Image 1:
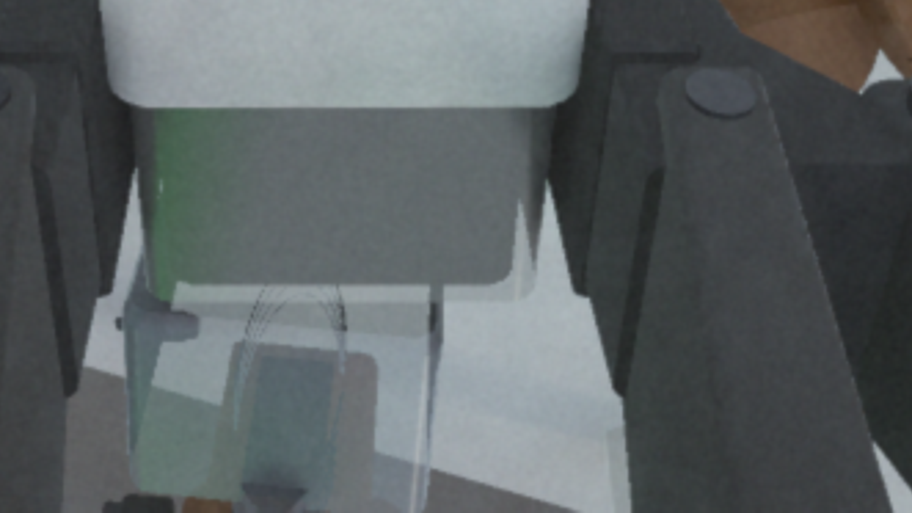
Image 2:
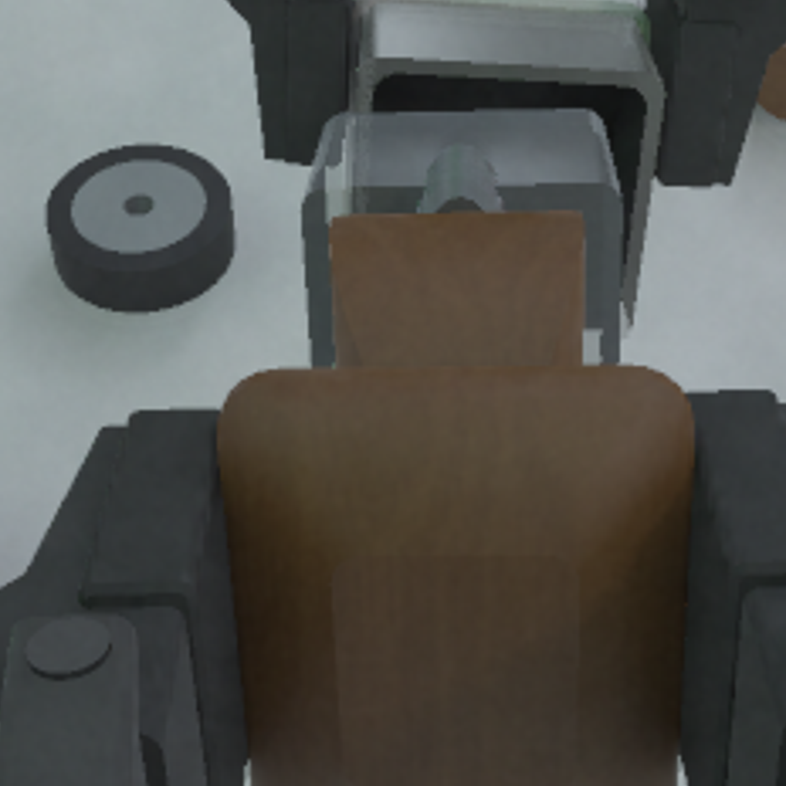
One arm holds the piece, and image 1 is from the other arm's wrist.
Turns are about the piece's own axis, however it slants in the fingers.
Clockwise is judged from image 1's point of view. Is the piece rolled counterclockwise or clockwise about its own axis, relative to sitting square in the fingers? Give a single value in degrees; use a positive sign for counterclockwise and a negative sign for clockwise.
0
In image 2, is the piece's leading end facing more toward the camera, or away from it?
Away
